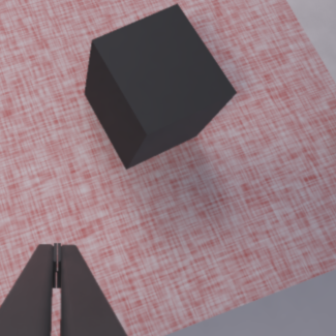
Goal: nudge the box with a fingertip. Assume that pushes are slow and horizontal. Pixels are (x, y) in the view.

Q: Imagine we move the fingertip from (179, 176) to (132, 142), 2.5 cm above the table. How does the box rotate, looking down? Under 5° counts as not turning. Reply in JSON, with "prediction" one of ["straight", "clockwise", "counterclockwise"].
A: {"prediction": "clockwise"}
